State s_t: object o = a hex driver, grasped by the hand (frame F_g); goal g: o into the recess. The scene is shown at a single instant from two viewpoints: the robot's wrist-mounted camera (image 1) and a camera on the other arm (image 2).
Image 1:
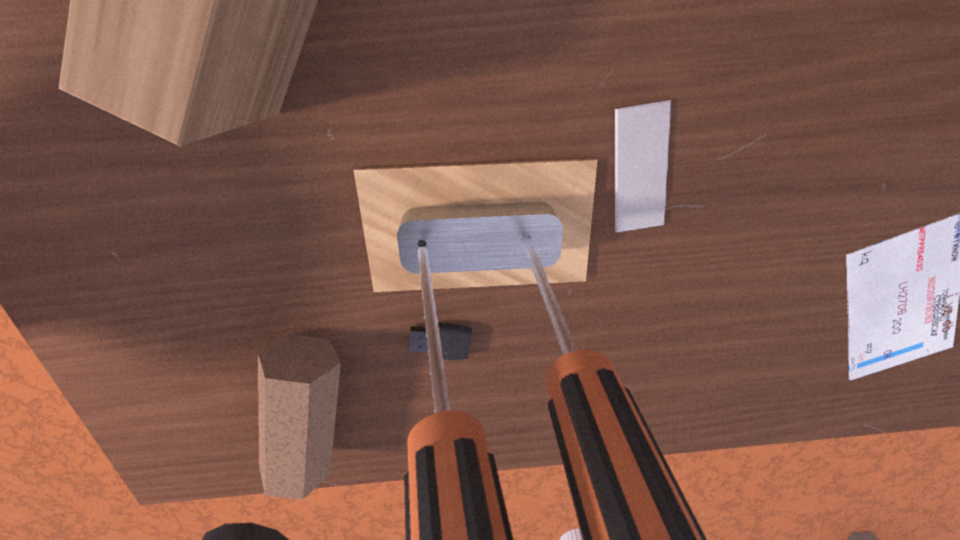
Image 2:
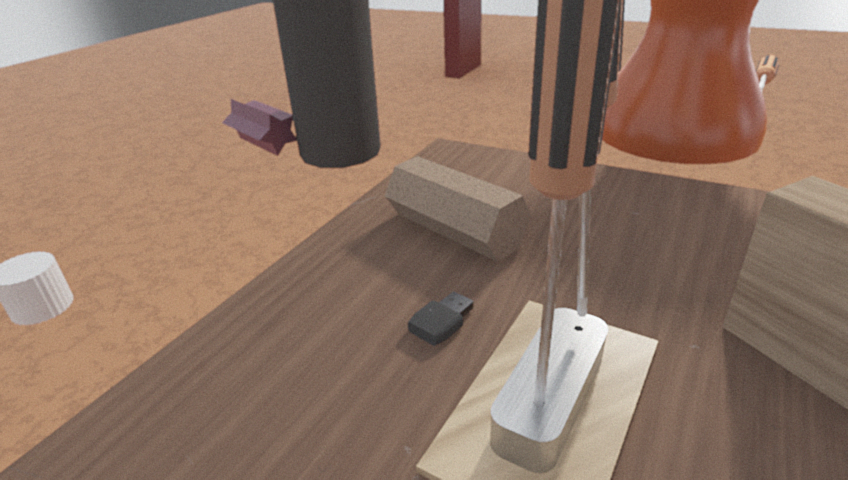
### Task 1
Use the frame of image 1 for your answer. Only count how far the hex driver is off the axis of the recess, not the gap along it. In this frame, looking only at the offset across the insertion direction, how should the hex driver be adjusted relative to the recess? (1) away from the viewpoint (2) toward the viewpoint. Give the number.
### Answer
1

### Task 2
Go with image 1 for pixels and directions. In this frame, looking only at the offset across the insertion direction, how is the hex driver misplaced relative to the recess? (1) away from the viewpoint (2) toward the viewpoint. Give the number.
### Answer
2

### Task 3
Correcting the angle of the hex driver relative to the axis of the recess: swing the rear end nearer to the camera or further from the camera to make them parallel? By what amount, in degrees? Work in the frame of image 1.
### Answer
1° nearer

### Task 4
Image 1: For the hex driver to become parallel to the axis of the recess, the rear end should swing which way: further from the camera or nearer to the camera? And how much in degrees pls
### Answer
1° nearer
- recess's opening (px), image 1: (422, 243)
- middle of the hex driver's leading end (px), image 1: (422, 250)
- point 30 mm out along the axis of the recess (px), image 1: (415, 279)
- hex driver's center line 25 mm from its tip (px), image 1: (426, 284)
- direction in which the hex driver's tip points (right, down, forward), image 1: [-0.17, -0.49, 0.85]
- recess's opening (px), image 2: (578, 328)
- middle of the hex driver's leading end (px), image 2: (582, 314)
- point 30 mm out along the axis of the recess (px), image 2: (587, 264)
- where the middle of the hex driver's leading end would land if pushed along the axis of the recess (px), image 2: (579, 330)
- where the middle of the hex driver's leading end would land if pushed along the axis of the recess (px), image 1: (423, 242)

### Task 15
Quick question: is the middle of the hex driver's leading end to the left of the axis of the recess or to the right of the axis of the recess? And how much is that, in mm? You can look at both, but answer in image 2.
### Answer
0 mm

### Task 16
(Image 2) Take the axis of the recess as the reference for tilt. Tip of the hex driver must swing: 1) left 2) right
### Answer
1

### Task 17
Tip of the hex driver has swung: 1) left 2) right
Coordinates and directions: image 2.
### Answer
2
